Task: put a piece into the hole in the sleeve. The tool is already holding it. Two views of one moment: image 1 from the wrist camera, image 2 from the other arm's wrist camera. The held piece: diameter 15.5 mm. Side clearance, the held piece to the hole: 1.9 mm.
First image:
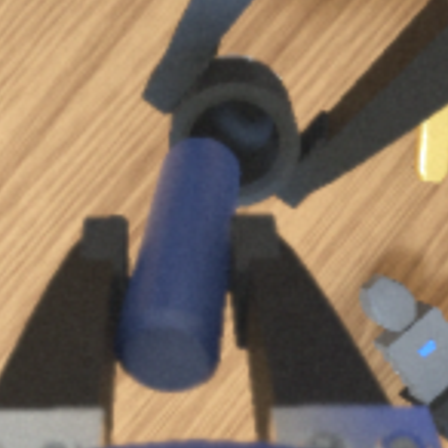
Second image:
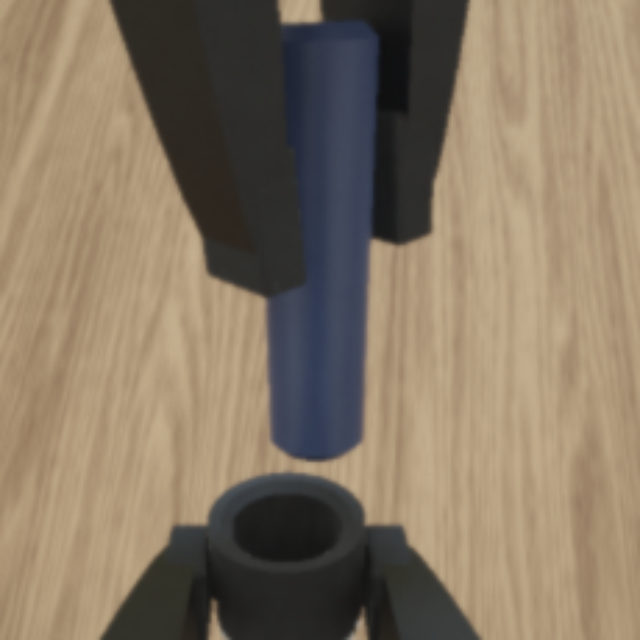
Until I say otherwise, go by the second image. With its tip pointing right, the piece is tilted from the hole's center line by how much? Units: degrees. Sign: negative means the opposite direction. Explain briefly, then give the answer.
Tip at [316, 445]
50 mm back along its center line: [317, 102]
If it were straight, that would be at [318, 111]
The difference has a component of 0.8 px left
At about 7.76 px/mm, that's 0.8 / 7.76 = 0.1 mm
Its tail end leans asin(0.1 / 50) = 0° that way
=> 0

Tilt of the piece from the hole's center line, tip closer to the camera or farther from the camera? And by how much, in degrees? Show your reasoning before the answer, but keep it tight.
If it were straight, the piece would be seen about 57° from end-on
It's seen about 64° from end-on
Its tail end leans 64 - 57 = 7° farther from the camera, so its tip points closer to the camera
=> 7 deg closer

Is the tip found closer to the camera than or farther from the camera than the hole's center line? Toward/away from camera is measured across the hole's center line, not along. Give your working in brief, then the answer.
The second image: tip at [316, 445], hole at [286, 518]
The first image: tip at [201, 169], hole at [234, 147]
Let g be the gap along the axis, d the offset away from the second image's camera, and s the offset to the right in the second image
s ≈ 5.2 mm
In the second image it looks 12.0 mm out along the axis: 0.78 g + 0.62 d - 0.01 s = 12.0
In the first image it looks -6.8 mm across the axis (right is positive): -0.69 d - 0.72 s = -6.8
Solving: g = 11.9 mm, d = 4.4 mm
=> farther
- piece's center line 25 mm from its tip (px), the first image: [188, 235]
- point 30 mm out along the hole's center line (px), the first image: [238, 205]
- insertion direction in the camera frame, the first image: [0.05, -0.44, 0.90]
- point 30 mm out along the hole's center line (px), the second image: [282, 359]
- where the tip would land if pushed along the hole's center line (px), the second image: [316, 502]
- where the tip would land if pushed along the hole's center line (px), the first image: [201, 148]
